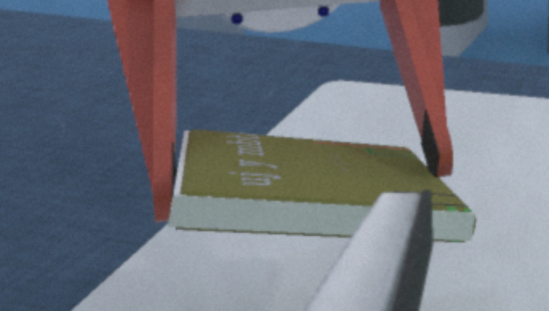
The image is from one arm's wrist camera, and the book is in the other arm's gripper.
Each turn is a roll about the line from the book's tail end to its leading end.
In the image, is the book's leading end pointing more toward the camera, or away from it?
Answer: Toward
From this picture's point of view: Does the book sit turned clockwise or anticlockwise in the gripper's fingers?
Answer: Clockwise
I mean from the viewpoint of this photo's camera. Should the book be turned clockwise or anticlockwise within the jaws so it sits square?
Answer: Anticlockwise
